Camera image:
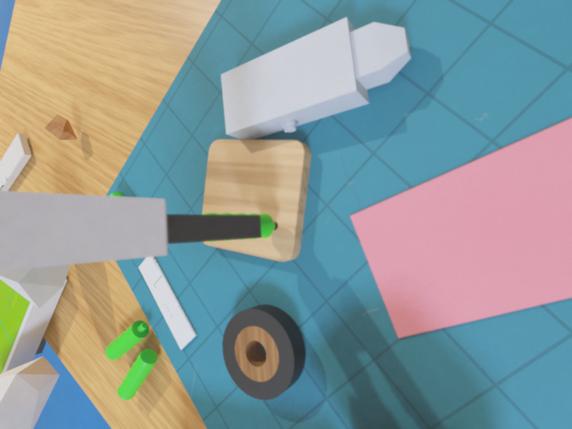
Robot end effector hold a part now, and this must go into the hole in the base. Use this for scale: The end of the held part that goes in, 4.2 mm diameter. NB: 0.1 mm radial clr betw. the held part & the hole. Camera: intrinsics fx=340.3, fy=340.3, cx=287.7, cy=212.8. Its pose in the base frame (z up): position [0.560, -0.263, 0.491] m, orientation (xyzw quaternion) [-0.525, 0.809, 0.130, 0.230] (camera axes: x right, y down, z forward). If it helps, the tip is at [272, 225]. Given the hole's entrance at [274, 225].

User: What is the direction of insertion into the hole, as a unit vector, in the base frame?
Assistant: [0.00, 0.00, -1.00]

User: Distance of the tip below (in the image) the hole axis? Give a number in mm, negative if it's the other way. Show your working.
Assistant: Tip at [272, 225], hole at [274, 225]
Gap along the axis ≈ 1.7 mm
Pushed straight in, it lands at [274, 225]
Its miss has a component of 0.1 px down in the image
Scale that way ≈ 2.1 px/mm
Offset = 0.1 / 2.1 = 0.0 mm
Final answer: 0.0

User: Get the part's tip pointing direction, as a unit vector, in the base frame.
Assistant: [-0.05, -0.15, -0.99]

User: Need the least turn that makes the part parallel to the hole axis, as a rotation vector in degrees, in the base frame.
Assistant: [9, -3, 0]
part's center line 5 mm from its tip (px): [264, 225]
